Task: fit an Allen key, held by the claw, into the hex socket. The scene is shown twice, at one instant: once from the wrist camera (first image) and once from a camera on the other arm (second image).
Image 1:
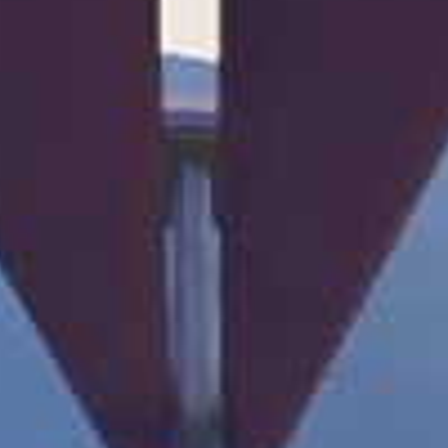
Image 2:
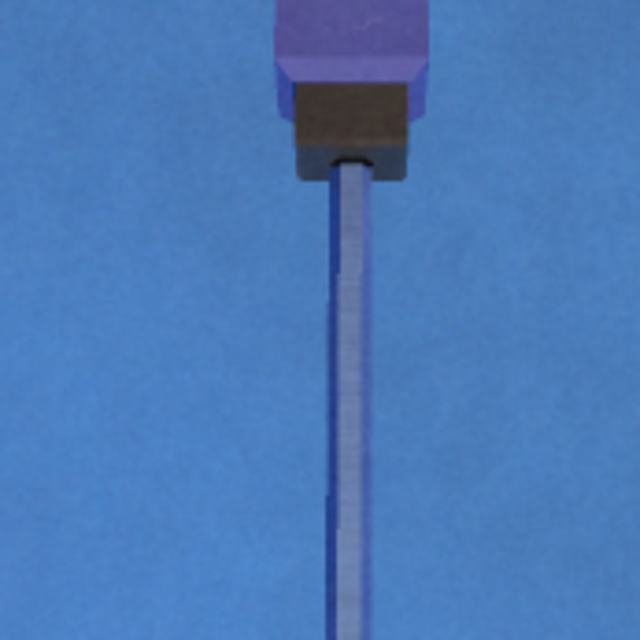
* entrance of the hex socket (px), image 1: (192, 177)
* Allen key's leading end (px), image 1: (191, 177)
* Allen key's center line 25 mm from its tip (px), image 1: (193, 256)
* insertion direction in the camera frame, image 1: [-0.01, -0.19, 0.98]
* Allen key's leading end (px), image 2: (351, 167)
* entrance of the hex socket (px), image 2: (351, 164)
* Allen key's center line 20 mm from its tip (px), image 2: (349, 457)
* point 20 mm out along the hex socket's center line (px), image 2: (351, 447)
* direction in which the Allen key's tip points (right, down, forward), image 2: [0.00, -0.92, 0.39]
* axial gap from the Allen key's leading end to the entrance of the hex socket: 0.3 mm
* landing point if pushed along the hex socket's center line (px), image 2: (351, 163)
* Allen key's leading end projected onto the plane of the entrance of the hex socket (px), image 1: (191, 176)

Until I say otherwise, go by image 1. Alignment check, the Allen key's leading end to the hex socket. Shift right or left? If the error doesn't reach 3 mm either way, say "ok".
ok

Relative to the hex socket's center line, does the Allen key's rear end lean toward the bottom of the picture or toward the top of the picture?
down

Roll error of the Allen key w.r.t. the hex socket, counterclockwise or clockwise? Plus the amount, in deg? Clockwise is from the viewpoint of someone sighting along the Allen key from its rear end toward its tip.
Can't tell exactly from this view: probably between 25° clockwise and 5° counterclockwise. A closer look or another angle would help.
